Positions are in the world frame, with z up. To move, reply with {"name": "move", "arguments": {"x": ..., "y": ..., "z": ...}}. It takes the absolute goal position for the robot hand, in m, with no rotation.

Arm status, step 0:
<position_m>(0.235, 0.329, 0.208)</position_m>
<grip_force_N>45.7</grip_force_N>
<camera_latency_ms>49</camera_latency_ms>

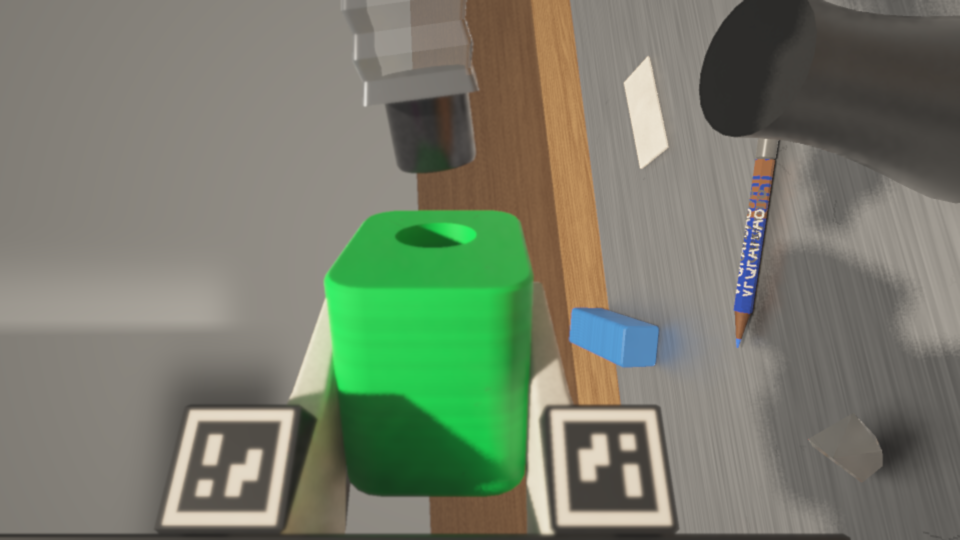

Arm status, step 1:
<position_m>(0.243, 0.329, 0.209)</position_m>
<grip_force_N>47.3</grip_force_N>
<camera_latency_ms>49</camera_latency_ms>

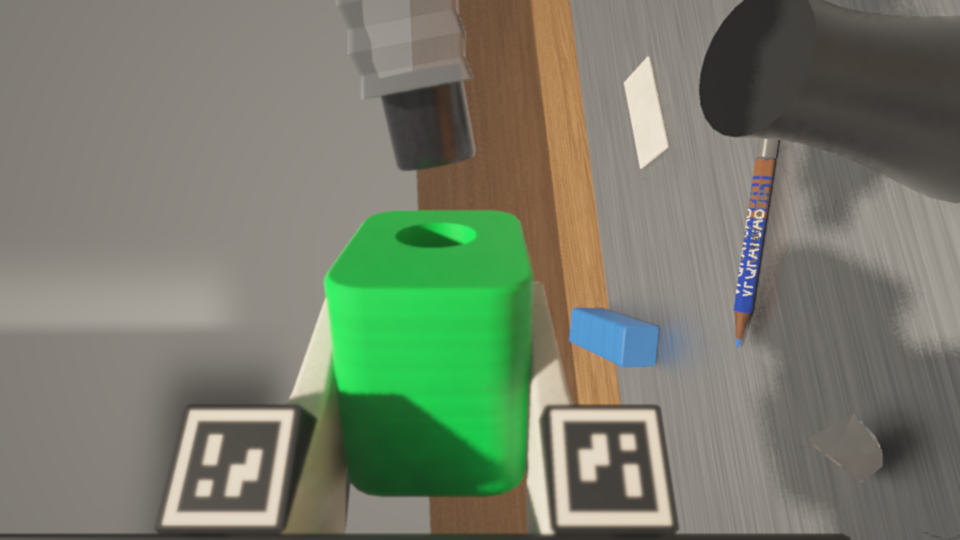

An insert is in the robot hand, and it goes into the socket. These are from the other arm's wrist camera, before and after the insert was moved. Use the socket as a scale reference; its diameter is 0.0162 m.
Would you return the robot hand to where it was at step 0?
{"name": "move", "arguments": {"x": 0.235, "y": 0.329, "z": 0.208}}

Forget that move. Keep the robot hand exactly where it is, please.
{"name": "move", "arguments": {"x": 0.243, "y": 0.329, "z": 0.209}}

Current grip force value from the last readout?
47.3 N
